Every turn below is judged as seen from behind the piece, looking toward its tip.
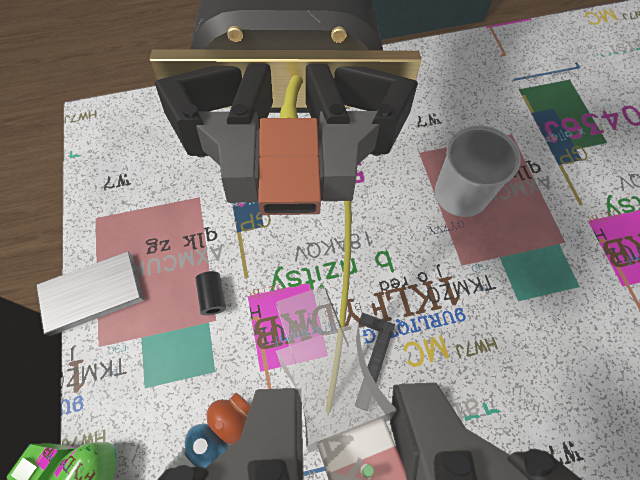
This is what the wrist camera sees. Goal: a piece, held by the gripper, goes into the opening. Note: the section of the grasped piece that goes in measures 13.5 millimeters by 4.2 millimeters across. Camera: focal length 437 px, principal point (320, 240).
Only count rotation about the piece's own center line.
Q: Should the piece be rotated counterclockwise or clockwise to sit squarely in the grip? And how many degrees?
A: 3° clockwise
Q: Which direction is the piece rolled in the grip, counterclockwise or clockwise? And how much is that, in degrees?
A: 3° counterclockwise
